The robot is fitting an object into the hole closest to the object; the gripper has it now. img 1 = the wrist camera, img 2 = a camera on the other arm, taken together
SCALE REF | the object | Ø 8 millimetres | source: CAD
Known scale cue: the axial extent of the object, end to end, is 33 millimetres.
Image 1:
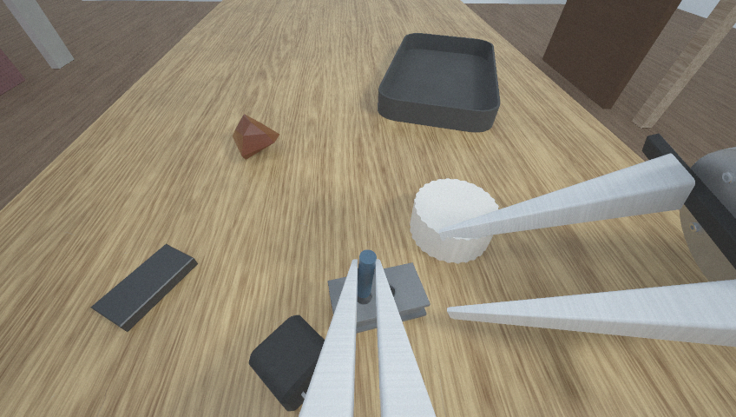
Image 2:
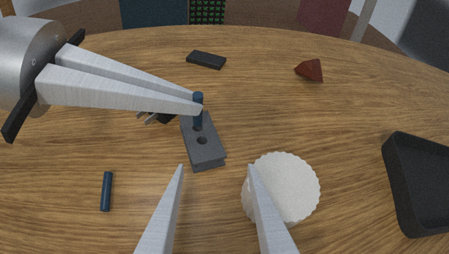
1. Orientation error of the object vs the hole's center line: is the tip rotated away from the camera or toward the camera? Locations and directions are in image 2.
Away
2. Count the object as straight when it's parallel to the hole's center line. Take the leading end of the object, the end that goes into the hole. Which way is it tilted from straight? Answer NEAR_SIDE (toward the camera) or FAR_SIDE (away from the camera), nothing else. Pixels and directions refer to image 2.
FAR_SIDE
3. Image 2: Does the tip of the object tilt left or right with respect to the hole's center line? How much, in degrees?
0°
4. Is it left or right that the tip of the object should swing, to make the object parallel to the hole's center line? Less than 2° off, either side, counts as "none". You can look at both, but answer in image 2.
none
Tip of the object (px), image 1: (363, 291)
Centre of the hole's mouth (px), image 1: (363, 296)
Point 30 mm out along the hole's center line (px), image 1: (363, 266)
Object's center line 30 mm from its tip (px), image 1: (367, 260)
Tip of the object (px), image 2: (197, 122)
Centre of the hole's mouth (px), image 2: (197, 127)
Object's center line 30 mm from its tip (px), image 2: (197, 97)
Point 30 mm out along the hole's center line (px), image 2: (197, 101)
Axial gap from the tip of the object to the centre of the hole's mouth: 5.8 mm
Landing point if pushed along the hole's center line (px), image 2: (197, 127)
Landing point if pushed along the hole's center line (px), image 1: (363, 296)
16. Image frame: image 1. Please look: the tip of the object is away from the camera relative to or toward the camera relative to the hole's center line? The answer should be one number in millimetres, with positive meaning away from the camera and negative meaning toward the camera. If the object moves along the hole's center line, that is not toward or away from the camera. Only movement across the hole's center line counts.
0.0
